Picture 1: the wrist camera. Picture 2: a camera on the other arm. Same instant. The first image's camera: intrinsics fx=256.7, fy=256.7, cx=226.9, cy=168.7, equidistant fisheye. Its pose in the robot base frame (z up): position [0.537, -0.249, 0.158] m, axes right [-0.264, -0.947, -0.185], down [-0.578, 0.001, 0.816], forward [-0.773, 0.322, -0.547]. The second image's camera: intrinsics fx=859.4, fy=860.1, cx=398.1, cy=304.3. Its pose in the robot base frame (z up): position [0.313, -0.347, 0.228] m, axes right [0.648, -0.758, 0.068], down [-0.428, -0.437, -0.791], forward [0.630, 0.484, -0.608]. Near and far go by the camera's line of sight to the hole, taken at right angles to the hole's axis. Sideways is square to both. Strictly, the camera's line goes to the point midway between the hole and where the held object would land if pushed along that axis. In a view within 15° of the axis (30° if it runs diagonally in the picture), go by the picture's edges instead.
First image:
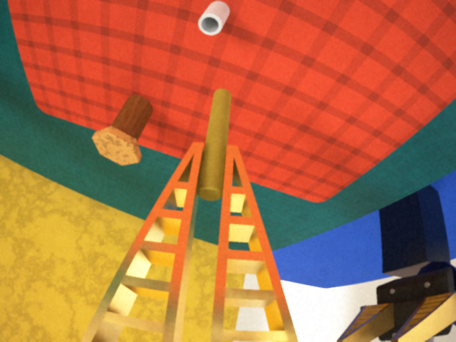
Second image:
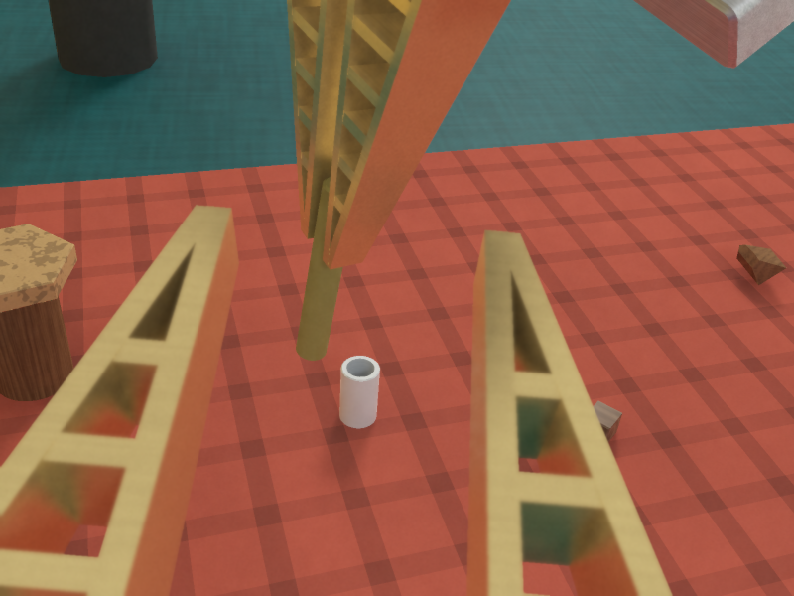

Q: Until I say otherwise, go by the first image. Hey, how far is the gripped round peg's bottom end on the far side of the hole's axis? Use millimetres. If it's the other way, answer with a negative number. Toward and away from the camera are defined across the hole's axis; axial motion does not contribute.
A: +21.2
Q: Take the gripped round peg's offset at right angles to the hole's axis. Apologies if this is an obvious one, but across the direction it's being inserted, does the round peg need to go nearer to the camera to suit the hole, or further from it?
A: nearer
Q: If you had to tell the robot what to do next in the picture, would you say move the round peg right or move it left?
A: I'd say move it left.
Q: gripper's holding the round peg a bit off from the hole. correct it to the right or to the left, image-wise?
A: to the left
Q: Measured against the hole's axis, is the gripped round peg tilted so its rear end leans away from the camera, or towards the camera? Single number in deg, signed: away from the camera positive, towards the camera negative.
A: -6
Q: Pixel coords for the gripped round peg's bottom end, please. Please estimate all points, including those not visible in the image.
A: (222, 95)
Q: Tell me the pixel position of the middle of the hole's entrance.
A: (209, 24)
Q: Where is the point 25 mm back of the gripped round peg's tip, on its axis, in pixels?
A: (218, 126)
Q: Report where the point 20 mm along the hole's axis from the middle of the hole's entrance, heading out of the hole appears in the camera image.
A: (200, 40)
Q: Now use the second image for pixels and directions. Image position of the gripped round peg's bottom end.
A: (310, 350)
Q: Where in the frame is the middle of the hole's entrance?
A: (360, 367)
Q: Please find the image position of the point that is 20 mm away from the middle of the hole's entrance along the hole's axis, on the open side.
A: (363, 323)
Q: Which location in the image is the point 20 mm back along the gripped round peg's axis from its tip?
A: (319, 303)
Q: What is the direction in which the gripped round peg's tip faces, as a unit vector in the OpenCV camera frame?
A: [-0.19, 0.74, 0.65]
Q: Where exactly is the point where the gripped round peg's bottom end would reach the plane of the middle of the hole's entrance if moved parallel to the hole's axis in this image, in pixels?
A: (310, 417)
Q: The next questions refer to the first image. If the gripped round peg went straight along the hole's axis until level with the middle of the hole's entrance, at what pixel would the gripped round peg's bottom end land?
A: (231, 66)
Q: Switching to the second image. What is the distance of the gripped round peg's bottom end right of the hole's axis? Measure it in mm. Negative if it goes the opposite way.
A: -16.7
